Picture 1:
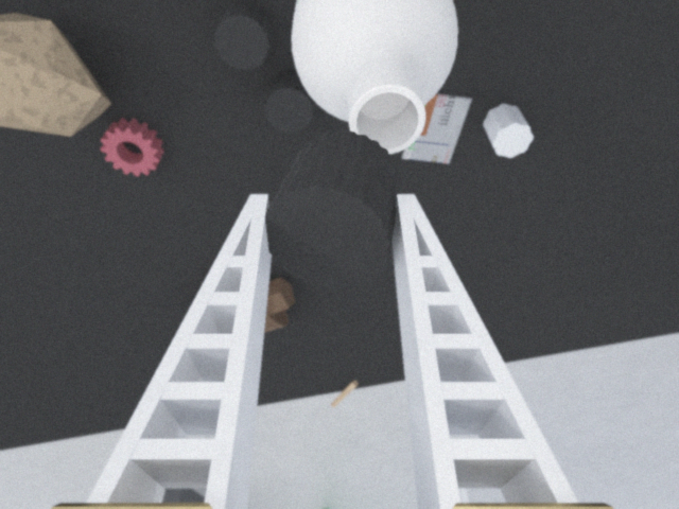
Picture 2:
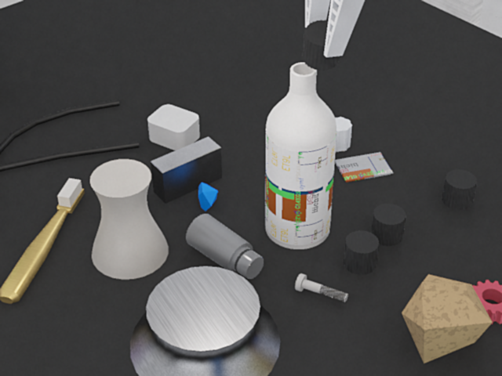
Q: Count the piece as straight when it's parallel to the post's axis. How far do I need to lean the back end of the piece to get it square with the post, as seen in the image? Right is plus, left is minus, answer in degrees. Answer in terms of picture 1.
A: 12°
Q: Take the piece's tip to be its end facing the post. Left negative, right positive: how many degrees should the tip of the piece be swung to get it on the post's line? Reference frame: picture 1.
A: -12°
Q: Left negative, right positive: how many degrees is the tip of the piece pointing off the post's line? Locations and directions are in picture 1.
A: 12°
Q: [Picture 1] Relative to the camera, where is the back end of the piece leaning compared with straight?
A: Toward the camera
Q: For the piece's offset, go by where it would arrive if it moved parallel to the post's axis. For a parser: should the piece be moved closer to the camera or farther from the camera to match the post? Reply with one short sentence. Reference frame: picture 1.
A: It should be moved closer to the camera.
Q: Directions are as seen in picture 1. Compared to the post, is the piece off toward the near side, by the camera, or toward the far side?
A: Toward the far side, 5.8 mm.
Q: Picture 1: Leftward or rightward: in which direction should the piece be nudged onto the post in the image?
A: Rightward
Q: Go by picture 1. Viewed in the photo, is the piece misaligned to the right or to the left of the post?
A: Left
